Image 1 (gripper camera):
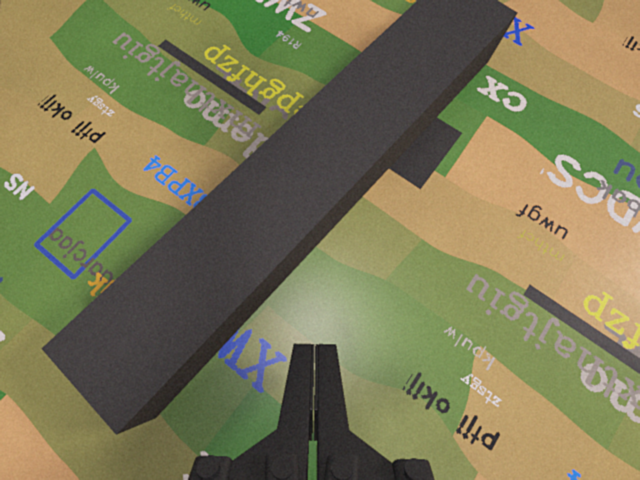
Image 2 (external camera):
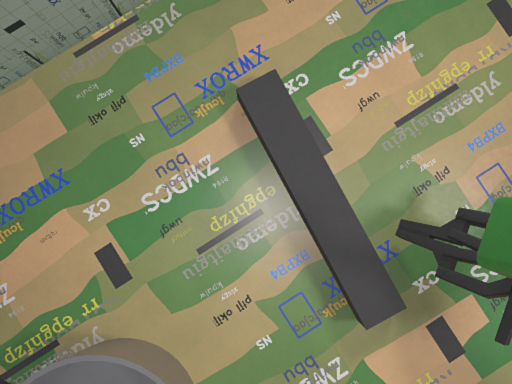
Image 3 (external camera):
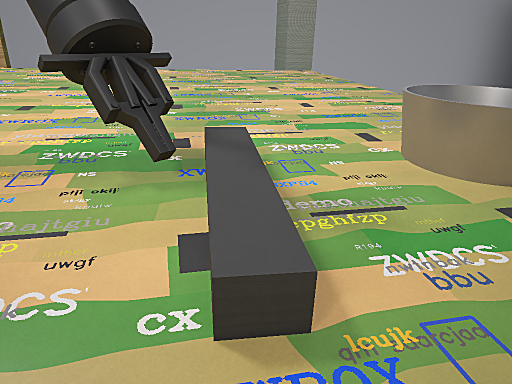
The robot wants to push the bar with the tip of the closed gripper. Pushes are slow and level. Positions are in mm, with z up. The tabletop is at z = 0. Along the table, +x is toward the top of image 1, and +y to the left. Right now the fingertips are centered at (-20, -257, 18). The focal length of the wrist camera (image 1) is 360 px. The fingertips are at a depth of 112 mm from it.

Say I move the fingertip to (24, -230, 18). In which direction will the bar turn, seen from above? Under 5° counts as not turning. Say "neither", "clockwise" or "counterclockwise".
clockwise

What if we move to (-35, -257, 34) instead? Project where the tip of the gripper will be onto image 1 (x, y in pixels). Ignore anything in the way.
(314, 424)

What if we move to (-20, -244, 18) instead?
(273, 358)

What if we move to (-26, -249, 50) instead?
(279, 388)
